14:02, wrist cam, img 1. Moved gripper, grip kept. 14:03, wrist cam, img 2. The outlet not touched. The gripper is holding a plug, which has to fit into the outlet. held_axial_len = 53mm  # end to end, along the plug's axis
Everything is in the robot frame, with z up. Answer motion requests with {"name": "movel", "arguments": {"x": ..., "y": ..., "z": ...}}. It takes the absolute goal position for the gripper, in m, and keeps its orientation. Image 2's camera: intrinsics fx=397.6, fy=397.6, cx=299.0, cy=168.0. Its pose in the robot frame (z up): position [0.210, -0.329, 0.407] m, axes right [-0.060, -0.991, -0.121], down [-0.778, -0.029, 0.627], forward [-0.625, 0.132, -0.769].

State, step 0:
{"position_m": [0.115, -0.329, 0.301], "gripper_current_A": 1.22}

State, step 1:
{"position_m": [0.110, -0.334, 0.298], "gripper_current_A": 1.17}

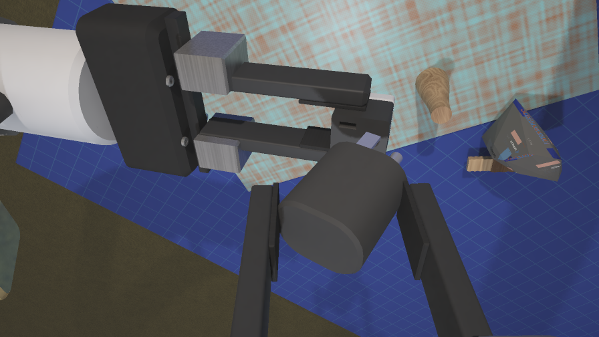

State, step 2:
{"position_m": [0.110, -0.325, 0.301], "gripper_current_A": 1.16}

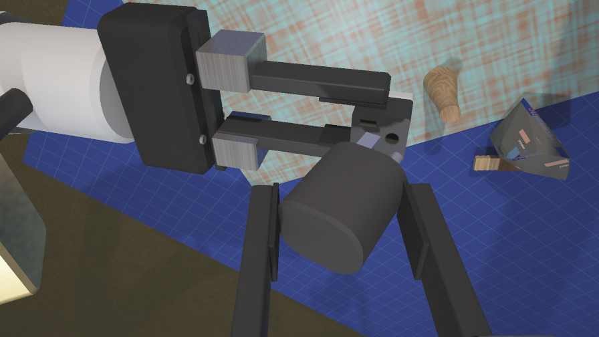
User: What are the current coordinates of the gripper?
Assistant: [0.110, -0.325, 0.301]
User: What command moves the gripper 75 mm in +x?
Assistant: {"name": "movel", "arguments": {"x": 0.185, "y": -0.325, "z": 0.301}}
